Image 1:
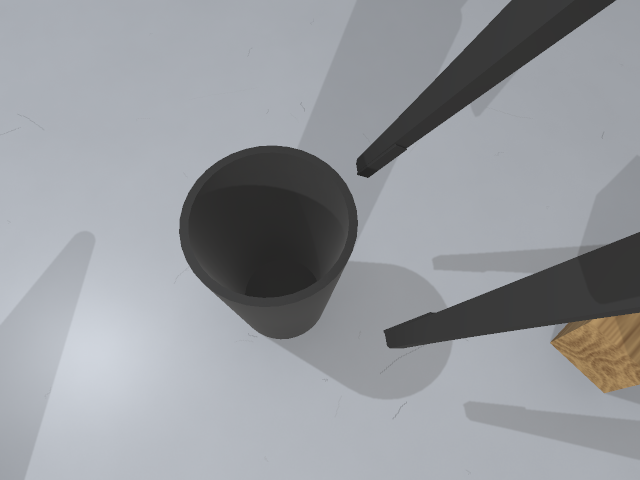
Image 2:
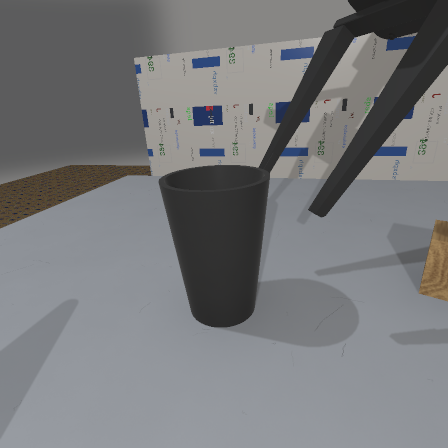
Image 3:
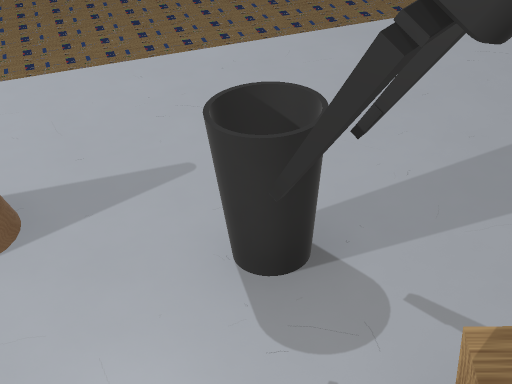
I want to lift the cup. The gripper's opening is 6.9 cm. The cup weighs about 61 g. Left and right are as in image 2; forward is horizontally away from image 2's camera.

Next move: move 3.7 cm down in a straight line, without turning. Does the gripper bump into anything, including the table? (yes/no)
no
